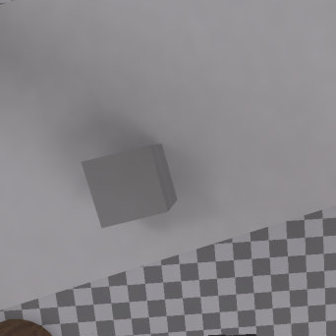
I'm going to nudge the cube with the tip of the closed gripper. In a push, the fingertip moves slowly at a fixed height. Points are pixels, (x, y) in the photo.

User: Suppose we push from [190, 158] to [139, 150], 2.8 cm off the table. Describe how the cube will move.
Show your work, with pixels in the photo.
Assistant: In the photo, it goes mostly left.
The center of mass is at [133, 182].
The push's line passes above the center of mass.
Pushing left, above the center of mass, turns it counterclockwise.
Answer: It slides, and turns counterclockwise by about 40° (seen from above).
